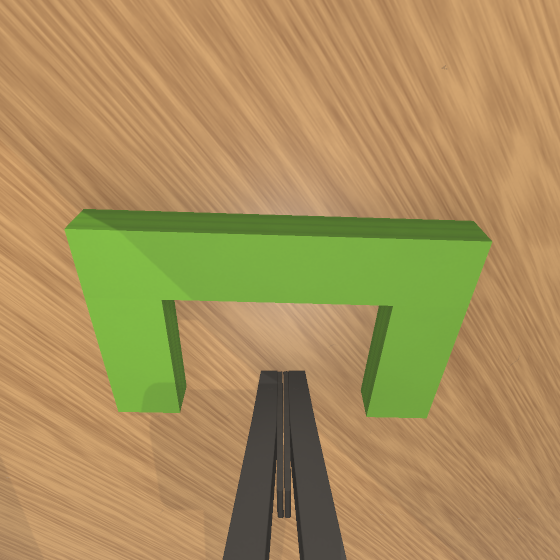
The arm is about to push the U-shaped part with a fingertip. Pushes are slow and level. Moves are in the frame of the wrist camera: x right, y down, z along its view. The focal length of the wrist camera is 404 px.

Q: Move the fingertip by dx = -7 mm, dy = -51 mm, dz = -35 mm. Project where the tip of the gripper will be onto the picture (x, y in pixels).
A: (259, 229)

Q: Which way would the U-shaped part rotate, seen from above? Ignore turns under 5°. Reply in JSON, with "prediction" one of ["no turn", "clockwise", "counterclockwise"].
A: {"prediction": "no turn"}

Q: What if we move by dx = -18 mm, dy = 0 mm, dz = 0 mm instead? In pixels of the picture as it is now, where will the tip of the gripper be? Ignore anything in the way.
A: (233, 385)

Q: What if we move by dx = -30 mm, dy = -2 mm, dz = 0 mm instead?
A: (200, 379)
